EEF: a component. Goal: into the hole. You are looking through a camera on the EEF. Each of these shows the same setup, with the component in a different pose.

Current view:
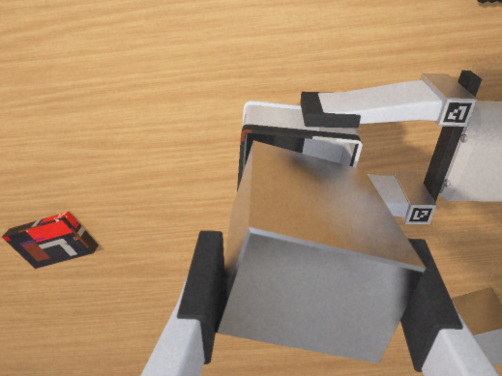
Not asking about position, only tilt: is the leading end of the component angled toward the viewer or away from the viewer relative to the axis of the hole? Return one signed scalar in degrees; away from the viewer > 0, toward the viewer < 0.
+13
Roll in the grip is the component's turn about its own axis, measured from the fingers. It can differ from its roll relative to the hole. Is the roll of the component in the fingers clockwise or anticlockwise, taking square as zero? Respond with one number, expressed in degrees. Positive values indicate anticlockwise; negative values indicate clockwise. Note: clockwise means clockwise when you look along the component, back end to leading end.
-15
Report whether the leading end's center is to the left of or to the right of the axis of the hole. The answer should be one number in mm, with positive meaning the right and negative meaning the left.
-0.3
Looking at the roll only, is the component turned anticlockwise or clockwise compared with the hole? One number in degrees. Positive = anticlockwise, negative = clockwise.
-11
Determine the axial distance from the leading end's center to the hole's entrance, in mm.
15.3

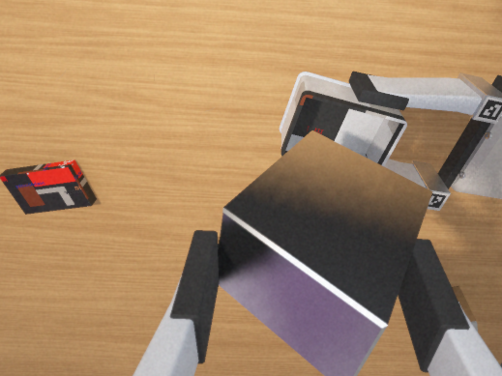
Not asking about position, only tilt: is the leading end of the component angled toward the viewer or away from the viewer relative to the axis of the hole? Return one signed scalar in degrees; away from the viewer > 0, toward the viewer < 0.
+15
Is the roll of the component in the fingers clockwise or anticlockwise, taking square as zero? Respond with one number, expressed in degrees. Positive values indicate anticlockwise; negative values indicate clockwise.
-9
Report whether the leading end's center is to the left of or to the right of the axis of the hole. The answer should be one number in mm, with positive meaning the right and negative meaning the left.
+0.2
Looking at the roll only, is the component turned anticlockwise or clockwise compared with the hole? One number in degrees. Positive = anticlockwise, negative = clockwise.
+6
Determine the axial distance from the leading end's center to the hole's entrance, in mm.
41.2

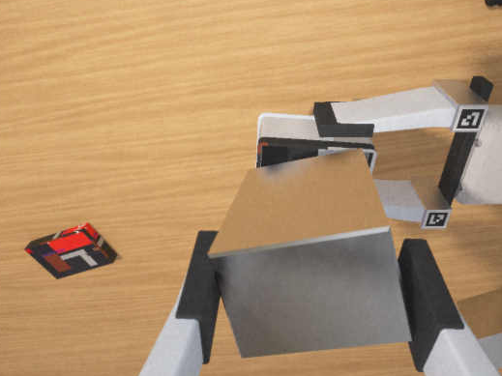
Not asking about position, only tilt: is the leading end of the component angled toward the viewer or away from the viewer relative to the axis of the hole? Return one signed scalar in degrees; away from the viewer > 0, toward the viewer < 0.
+17
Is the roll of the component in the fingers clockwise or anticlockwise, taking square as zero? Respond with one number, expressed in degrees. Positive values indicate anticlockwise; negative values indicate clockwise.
+17
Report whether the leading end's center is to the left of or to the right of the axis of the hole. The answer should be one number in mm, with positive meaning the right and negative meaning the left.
-0.9
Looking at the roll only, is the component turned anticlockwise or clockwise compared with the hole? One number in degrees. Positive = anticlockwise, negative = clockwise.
+19
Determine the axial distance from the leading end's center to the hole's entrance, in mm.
16.1
